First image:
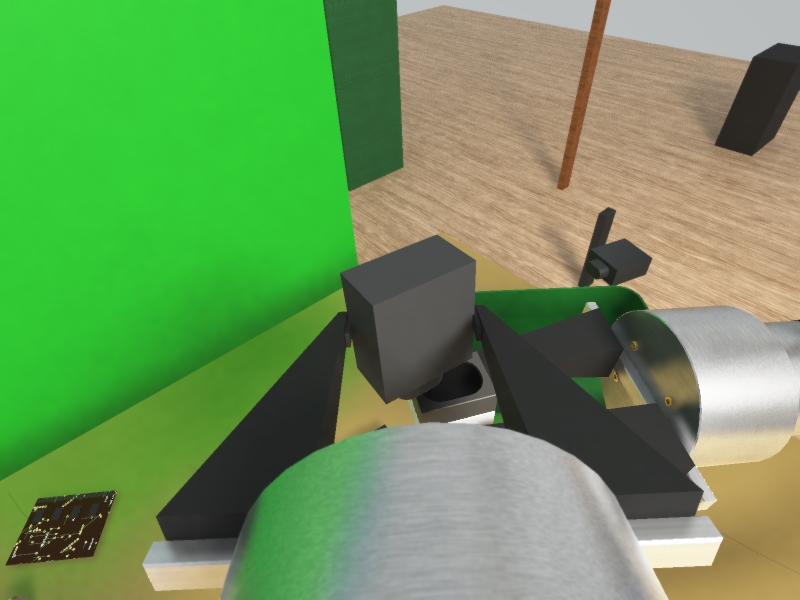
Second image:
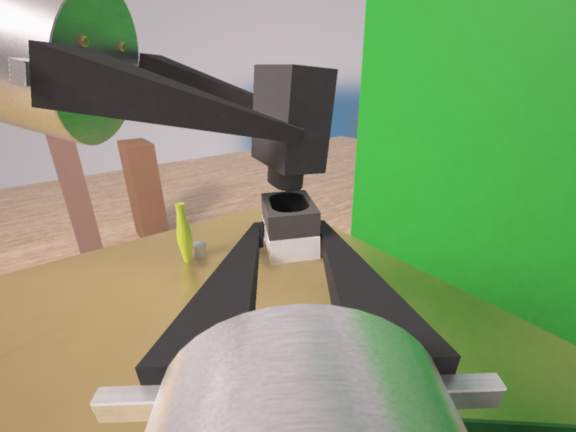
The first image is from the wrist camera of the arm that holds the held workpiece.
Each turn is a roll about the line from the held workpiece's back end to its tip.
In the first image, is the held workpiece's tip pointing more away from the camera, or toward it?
Away
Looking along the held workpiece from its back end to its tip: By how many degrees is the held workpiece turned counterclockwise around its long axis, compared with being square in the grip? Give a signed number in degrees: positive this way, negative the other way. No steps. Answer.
31
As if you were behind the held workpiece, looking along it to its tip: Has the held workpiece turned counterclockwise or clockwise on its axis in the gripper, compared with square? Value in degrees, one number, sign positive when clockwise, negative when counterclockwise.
-31
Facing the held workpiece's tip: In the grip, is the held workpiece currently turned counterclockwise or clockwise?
Clockwise
